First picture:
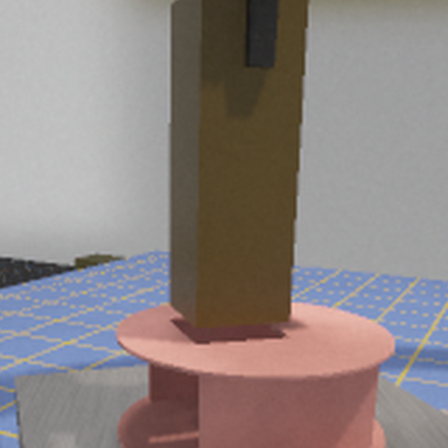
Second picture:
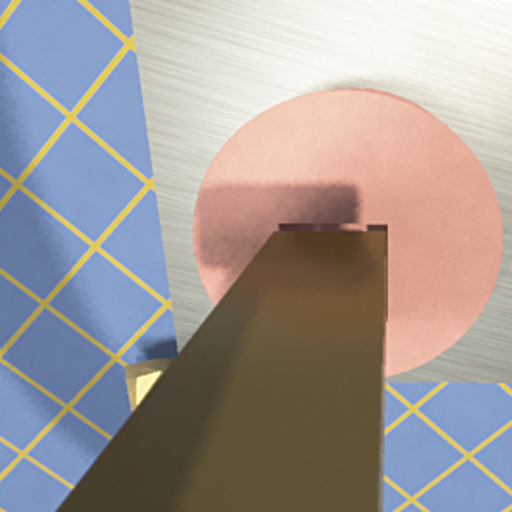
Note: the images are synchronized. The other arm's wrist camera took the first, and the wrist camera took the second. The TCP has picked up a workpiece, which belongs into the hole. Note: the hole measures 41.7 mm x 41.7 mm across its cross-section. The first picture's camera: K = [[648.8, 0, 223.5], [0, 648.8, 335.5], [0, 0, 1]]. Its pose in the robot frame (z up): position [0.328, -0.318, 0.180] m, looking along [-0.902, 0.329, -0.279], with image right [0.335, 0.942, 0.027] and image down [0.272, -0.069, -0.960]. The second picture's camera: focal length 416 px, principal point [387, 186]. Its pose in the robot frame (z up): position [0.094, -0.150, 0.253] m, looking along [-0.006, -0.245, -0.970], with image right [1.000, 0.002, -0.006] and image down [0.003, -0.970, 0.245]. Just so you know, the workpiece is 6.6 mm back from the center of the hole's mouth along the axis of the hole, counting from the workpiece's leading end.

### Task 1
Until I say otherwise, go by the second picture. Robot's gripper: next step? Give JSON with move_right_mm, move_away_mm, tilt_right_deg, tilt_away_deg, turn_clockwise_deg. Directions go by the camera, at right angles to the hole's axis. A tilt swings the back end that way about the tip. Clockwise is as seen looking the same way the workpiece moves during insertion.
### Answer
{"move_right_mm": 0.0, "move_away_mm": -0.1, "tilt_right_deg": 0, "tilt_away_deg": 0, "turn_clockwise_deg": 0}

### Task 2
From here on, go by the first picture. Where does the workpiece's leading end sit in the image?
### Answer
[227, 312]

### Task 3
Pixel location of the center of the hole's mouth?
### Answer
[227, 327]

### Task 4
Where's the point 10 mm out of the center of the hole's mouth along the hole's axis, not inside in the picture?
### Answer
[227, 305]

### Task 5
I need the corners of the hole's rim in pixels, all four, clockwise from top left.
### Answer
[168, 318], [253, 313], [290, 337], [195, 344]

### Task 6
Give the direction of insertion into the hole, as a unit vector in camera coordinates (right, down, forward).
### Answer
[-0.03, 0.96, 0.28]

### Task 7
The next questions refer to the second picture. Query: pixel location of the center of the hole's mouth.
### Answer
[334, 274]

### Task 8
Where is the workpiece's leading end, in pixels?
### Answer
[332, 282]

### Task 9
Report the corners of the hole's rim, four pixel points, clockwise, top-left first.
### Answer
[277, 223], [388, 223], [387, 322], [284, 321]

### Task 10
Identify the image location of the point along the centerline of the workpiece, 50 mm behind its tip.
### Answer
[305, 373]

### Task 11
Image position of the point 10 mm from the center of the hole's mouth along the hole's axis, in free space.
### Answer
[331, 286]

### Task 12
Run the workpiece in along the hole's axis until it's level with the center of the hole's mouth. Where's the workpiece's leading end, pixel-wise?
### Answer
[334, 274]

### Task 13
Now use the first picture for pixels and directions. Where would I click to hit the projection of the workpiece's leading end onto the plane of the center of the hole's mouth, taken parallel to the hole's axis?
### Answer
[226, 327]
